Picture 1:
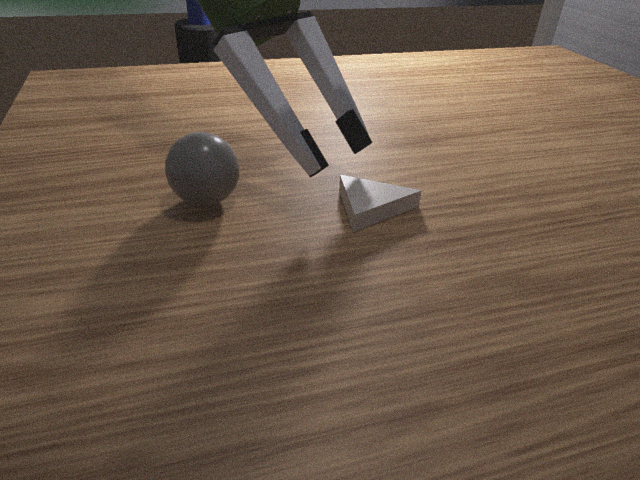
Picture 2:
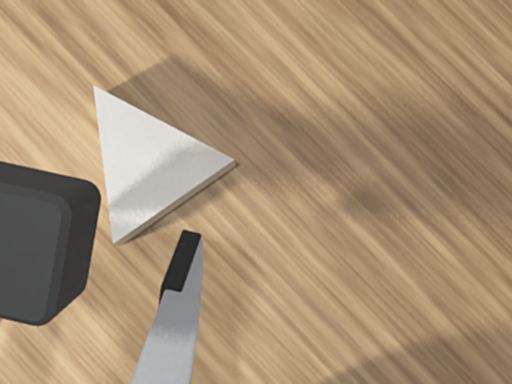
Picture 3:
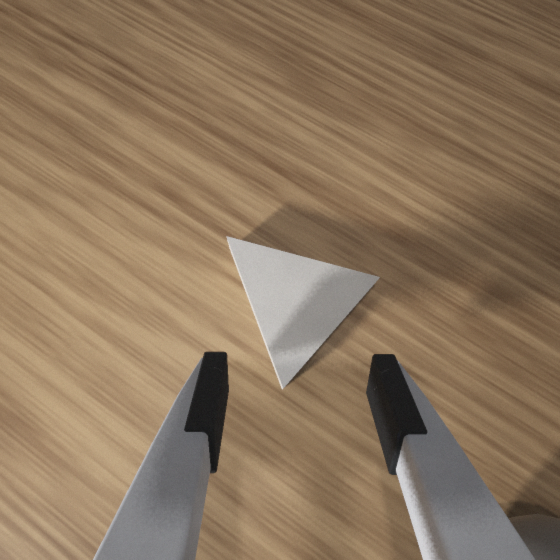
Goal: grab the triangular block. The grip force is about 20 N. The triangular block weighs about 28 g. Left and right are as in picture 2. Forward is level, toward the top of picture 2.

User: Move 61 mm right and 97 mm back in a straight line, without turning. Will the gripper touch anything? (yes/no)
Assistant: yes
